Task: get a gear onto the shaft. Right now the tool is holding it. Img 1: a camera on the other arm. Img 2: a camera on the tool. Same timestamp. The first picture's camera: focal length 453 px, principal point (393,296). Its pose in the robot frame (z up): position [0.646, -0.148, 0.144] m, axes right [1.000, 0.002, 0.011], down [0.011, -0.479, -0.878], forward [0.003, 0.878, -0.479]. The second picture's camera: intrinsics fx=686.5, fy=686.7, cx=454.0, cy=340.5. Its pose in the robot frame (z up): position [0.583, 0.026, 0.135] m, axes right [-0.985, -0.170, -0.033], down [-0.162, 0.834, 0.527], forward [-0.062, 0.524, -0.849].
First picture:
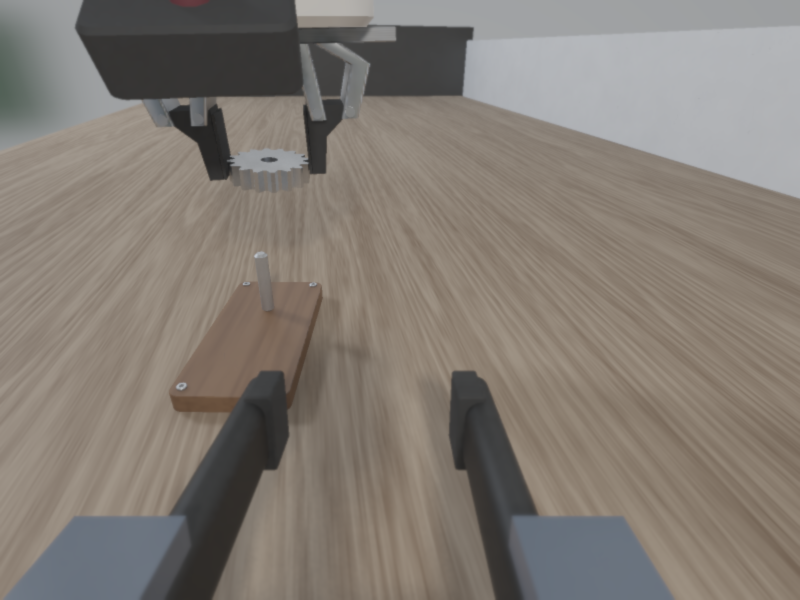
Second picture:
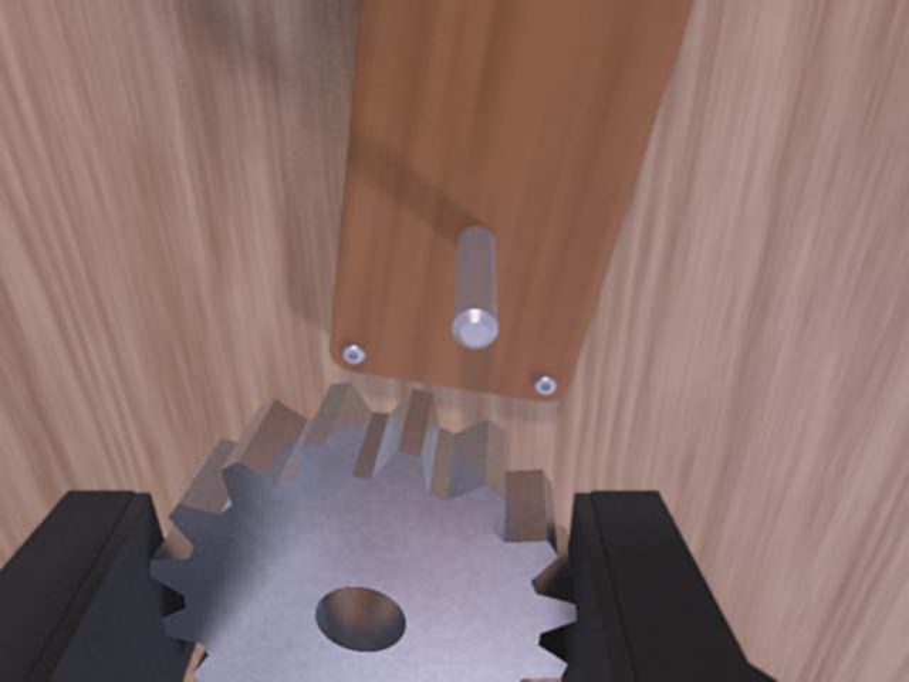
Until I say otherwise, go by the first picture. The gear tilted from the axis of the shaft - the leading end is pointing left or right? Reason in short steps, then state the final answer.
Leading end at (270,179)
10 mm back along its center line: (269,159)
If it were straight, that would be at (268,159)
The difference has a component of 0.6 px right
At about 2.06 px/mm, that's 0.6 / 2.06 = 0.3 mm
Its rear end leans asin(0.3 / 10) = 2° that way, so its leading end points left
Answer: left
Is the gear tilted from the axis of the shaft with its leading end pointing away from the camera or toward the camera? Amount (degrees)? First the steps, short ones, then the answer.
If it were straight, the gear would be seen about 76° from end-on
It's seen about 71° from end-on
Its rear end leans 76 - 71 = 5° toward the camera, so its leading end points away from the camera
Answer: away, 5°
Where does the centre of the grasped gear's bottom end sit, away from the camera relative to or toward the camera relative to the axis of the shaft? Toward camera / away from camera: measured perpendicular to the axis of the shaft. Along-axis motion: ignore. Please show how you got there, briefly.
The first picture: leading end at (270,179), shaft at (260,253)
The second picture: leading end at (378,544), shaft at (474,334)
Let g be the gap along the axis, d the offset away from the first picture's camera, and s the offset to the right in the first picture
s ≈ 10.1 mm
In the first picture it looks 36.8 mm out along the axis: 0.92 g + 0.38 d - 0.01 s = 36.8
In the second picture it looks 22.5 mm out along the axis: 0.52 g + 0.85 d + 0.09 s = 22.5
Solving: g = 39.6 mm, d = 1.2 mm
Answer: away
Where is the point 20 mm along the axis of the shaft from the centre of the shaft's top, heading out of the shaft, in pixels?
(255,217)
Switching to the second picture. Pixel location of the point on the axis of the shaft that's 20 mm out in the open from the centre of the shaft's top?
(473,415)
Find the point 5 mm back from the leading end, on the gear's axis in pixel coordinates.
(370,580)
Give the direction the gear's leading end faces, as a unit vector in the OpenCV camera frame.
[0.07, -0.45, 0.89]
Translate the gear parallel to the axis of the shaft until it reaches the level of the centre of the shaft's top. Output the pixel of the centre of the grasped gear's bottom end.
(410,346)
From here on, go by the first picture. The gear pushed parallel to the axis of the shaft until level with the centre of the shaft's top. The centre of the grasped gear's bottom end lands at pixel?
(279,250)
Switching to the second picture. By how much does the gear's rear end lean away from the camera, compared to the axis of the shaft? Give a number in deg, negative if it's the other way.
-5
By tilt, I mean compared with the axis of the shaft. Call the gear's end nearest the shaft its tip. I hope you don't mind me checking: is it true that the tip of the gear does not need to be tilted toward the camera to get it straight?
No
